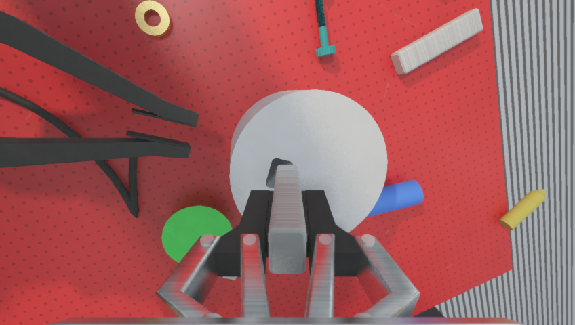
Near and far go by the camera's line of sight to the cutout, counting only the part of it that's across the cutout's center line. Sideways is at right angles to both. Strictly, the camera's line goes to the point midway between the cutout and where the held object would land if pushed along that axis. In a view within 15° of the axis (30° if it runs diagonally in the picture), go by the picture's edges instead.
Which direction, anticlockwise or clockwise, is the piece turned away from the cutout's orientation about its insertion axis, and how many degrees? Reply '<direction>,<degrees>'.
anticlockwise,16
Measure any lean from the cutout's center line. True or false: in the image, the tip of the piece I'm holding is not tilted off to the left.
True
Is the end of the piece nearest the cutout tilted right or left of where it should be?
right
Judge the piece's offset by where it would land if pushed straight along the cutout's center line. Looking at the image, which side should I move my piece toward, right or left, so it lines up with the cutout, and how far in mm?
Left, 3.0 mm
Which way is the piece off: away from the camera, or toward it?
away
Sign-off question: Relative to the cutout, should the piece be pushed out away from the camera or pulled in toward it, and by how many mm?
In toward the camera, 3.2 mm
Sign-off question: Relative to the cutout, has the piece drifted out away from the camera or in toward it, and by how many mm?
Out away from the camera, 3.2 mm
